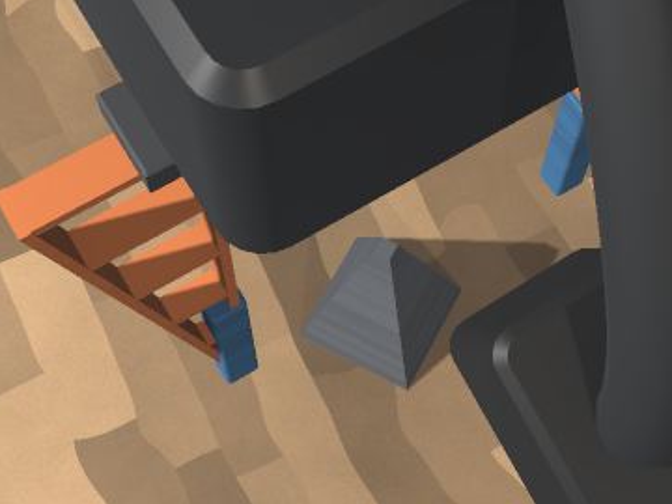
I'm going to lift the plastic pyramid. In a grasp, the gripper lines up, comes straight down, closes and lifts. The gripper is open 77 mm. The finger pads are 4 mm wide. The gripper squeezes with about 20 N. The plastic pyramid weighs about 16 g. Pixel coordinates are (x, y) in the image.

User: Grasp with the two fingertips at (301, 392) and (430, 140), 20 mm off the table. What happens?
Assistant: It's held firmly, and lifts cleanly.
